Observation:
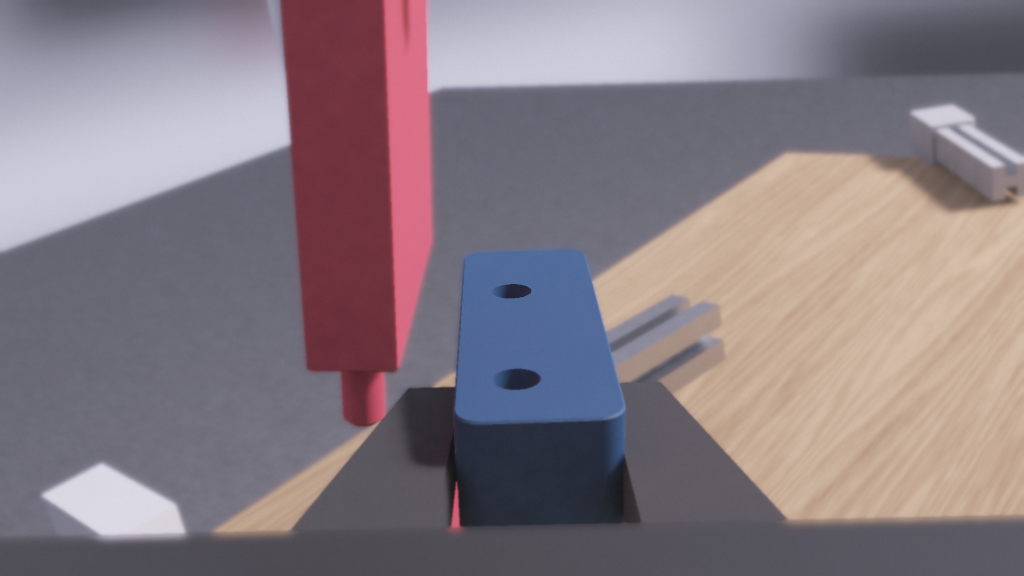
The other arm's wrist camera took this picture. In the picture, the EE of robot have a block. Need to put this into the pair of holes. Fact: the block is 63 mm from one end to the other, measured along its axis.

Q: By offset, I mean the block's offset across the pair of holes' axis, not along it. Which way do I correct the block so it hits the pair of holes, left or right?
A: right
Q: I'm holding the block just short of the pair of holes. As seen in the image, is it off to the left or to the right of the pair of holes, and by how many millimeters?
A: To the left, 14.8 mm
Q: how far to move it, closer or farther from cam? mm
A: farther, 7.3 mm
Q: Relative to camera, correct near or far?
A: Far
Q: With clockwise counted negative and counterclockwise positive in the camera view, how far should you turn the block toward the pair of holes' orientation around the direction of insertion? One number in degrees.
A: +2°
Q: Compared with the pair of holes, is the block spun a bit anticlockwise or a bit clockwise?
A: clockwise
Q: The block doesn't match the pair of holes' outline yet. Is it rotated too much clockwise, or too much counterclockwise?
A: It's rotated too much clockwise.
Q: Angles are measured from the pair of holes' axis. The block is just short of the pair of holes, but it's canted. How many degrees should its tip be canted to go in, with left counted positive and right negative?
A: -2°
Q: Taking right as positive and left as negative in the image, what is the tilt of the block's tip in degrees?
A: -2°
